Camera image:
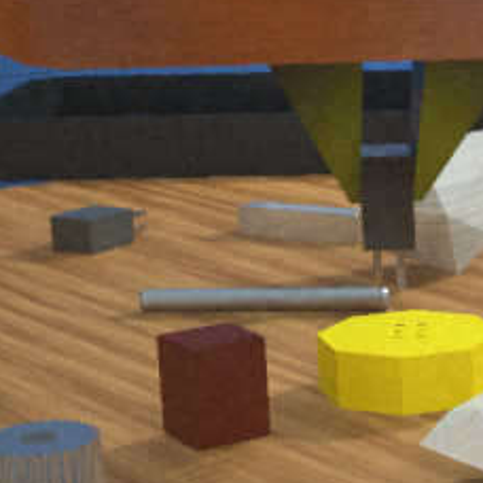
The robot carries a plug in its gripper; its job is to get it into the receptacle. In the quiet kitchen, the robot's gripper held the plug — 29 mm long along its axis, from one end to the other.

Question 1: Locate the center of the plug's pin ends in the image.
x=389, y=282

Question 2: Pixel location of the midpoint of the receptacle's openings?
x=408, y=330

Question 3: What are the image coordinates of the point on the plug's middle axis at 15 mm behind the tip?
x=387, y=215

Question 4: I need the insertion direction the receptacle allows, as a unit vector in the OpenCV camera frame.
[0.01, 0.96, 0.27]

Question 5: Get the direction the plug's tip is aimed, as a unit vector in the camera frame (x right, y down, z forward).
[0.01, 0.96, 0.27]

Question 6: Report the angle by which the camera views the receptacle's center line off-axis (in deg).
75

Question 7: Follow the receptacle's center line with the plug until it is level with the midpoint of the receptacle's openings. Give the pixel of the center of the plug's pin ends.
x=392, y=350

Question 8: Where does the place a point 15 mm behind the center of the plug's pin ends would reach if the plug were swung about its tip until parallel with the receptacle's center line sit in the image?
x=387, y=215

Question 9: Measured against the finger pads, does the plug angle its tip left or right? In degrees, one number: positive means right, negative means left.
0

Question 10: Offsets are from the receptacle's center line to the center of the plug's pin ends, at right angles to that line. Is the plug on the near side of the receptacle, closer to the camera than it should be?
Yes
